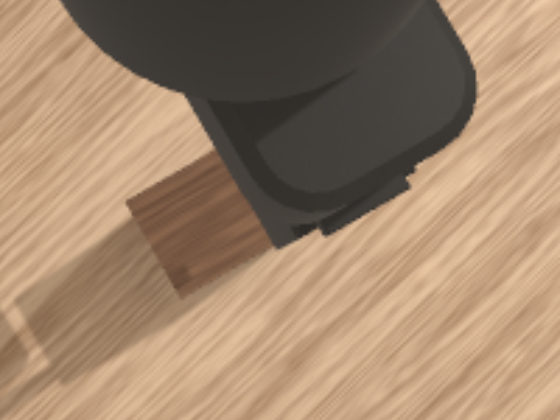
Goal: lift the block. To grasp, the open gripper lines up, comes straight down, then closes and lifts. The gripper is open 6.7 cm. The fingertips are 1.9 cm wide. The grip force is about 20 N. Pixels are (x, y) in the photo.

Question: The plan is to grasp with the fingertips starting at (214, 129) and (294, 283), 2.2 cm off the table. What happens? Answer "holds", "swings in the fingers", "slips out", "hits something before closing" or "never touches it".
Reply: holds
